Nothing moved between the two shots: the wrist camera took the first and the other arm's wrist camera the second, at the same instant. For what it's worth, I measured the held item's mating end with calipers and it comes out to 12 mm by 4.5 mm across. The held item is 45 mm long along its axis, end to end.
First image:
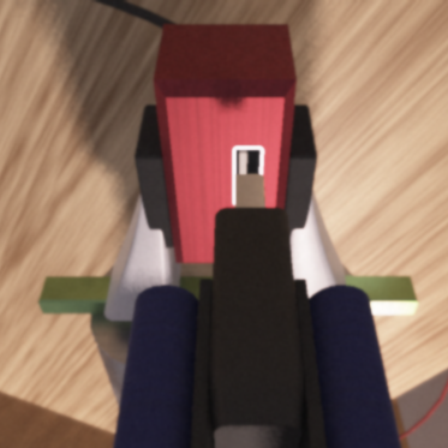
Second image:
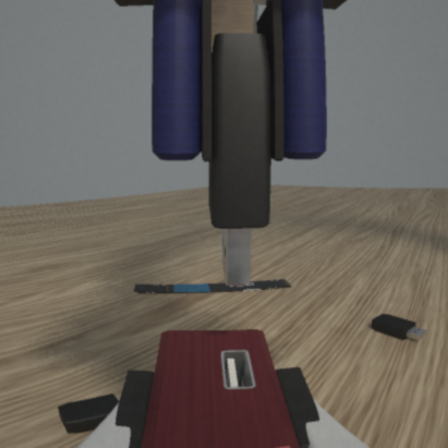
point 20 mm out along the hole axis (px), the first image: (249, 246)
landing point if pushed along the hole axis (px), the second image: (232, 349)
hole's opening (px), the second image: (237, 368)
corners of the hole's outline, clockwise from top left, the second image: (223, 352), (245, 351), (253, 386), (226, 387)
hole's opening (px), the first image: (247, 177)
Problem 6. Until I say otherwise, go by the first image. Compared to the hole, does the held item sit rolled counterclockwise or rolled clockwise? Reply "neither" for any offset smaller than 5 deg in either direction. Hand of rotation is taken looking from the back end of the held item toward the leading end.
neither
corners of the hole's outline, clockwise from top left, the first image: (235, 148), (261, 148), (258, 203), (234, 203)
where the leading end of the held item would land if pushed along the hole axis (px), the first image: (246, 142)
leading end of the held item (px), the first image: (248, 205)
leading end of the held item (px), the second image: (235, 273)
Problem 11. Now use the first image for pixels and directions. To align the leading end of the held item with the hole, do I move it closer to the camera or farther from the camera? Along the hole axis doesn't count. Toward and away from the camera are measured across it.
farther
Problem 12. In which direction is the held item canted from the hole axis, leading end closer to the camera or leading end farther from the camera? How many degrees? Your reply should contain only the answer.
closer, 0.1 deg
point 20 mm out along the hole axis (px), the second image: (241, 281)
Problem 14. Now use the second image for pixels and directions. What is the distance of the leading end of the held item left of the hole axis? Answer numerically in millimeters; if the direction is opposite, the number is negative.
1
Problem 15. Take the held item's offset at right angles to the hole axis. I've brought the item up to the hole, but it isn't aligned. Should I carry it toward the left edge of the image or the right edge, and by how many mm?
The right edge, 1 mm
